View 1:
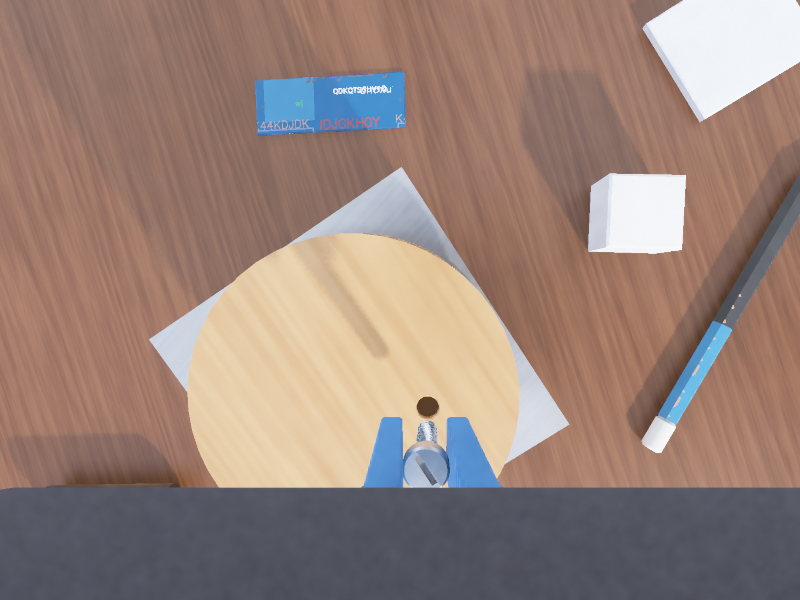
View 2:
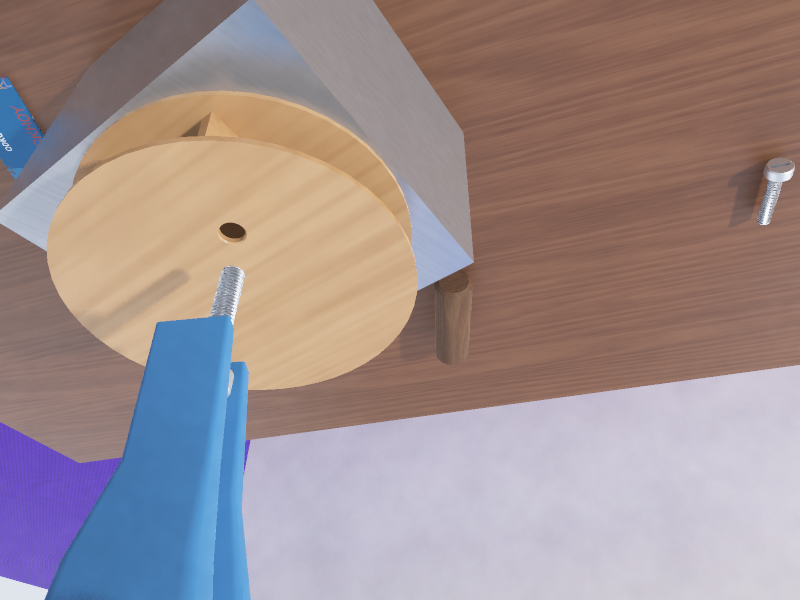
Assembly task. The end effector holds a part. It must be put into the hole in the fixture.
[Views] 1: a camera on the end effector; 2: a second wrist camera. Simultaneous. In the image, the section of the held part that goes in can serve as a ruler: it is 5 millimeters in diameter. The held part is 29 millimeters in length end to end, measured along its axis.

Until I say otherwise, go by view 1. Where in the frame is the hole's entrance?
(427, 407)

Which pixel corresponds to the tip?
(427, 429)

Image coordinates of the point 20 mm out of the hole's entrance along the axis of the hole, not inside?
(429, 433)

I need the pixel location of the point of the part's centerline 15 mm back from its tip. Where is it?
(426, 448)

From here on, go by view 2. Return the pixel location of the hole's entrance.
(232, 233)

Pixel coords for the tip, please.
(233, 272)

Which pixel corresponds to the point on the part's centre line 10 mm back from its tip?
(224, 308)

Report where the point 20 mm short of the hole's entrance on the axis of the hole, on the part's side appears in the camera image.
(220, 298)

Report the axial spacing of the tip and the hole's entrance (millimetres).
12.4

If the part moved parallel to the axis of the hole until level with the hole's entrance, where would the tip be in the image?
(240, 234)

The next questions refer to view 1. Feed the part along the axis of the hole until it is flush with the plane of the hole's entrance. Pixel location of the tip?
(426, 413)

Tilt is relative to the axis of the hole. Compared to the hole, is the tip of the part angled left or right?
Right.

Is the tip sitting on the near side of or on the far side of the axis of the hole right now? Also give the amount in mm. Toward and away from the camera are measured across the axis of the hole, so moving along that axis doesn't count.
1.7 mm to the far side

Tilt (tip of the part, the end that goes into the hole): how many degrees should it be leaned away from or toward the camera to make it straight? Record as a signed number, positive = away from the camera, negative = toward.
-4°

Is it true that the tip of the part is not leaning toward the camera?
Yes
